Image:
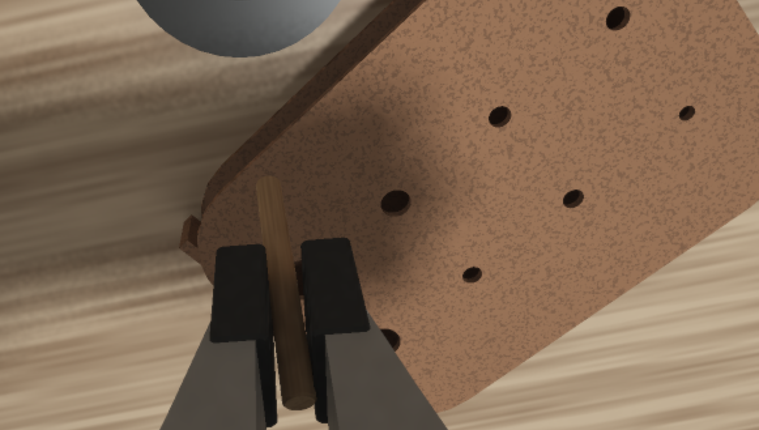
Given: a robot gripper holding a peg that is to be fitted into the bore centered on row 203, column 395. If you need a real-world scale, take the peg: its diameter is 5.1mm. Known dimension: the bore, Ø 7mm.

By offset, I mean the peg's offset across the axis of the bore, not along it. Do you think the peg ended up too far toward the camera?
Yes
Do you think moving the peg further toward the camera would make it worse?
Yes
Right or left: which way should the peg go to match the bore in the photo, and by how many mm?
Right, 25.1 mm
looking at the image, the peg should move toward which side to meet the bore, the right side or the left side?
the right side
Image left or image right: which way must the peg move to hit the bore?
Image right
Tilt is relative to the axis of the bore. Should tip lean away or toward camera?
away
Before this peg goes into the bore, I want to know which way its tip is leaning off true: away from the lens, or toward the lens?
Toward the lens
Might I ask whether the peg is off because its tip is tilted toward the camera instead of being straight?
Yes
